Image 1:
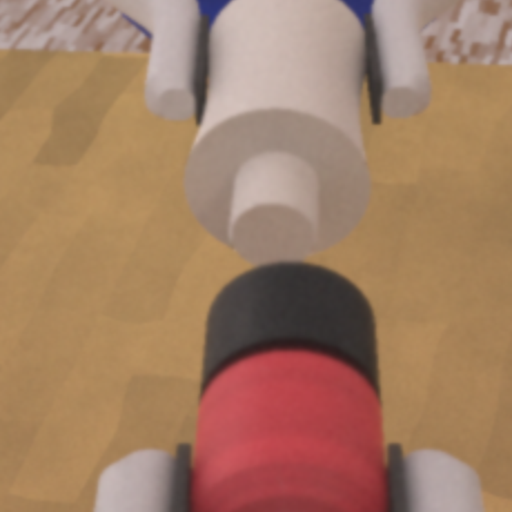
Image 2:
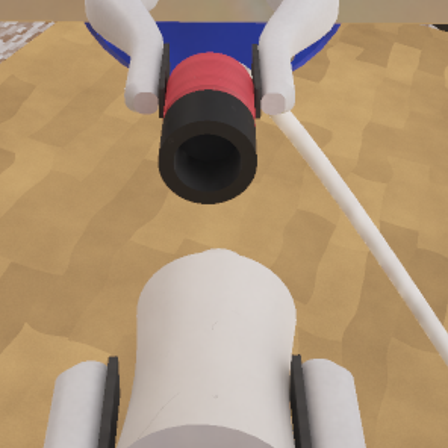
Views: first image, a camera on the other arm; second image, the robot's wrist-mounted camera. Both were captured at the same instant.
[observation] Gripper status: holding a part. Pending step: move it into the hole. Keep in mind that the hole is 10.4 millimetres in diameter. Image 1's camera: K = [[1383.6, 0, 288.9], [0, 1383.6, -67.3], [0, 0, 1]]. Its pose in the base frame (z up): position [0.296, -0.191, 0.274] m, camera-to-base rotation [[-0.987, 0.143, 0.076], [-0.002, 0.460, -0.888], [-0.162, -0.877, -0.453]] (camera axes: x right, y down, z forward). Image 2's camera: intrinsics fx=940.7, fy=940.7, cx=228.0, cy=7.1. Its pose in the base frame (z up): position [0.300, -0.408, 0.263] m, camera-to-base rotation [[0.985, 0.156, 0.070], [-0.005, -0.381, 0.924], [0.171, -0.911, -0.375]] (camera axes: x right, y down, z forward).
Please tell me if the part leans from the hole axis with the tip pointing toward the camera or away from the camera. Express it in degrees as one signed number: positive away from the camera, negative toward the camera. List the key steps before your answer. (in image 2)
Tip at [219, 274]
20 mm back along its center line: [211, 385]
If it were straight, that would be at [217, 389]
The difference has a component of 3.8 px toward the camera
At about 6.41 px/mm, that's 3.8 / 6.41 = 0.6 mm
Its back end leans asin(0.6 / 20) = 2° that way, so its tip points away from the camera
Answer: 2
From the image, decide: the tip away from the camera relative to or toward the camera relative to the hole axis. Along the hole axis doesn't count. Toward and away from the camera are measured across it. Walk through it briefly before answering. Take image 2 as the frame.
Image 2: tip at [219, 274], hole at [207, 163]
Image 1: tip at [273, 236], hole at [290, 329]
Let g be the gap along the axis, d the offset away from image 2's camera, and s the offset to the right in image 2
s ≈ 2.1 mm
In image 2 it looks 14.9 mm out along the axis: 0.55 g + 0.83 d - 0.01 s = 14.9
In image 1 it looks 9.2 mm out along the axis: 0.66 g - 0.75 d - 0.02 s = 9.2
Solving: g = 19.6 mm, d = 5.0 mm
Answer: Away
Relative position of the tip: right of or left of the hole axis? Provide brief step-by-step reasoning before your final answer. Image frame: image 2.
Tip at [219, 274], hole at [207, 163]
Gap along the axis ≈ 19.5 mm
Pushed straight in, it lands at [220, 190]
Its miss has a component of 13.4 px right
Scale that way ≈ 6.51 px/mm
Offset = 13.4 / 6.51 = 2.1 mm
Answer: Right
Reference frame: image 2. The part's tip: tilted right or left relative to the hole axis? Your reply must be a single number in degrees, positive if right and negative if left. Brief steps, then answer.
Tip at [219, 274]
20 mm back along its center line: [211, 385]
If it were straight, that would be at [217, 389]
The difference has a component of 6.1 px left
At about 8.59 px/mm, that's 6.1 / 8.59 = 0.7 mm
Its back end leans asin(0.7 / 20) = 2° that way, so its tip points right
Answer: 2
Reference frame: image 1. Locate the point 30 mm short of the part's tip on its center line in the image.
[285, 77]
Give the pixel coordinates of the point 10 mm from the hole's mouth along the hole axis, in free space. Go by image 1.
[291, 257]
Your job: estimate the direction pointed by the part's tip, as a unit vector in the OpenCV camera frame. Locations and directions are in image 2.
[0.04, -0.38, 0.92]
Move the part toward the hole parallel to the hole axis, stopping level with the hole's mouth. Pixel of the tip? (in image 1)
[269, 371]
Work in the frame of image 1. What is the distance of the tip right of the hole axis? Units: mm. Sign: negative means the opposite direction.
-1.9
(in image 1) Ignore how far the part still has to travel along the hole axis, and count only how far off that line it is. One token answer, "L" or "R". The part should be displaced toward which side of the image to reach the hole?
R
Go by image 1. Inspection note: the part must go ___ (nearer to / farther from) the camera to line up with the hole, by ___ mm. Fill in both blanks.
Nearer to, 5.0 mm
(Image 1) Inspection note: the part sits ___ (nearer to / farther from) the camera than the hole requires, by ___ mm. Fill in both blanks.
Farther from, 5.0 mm
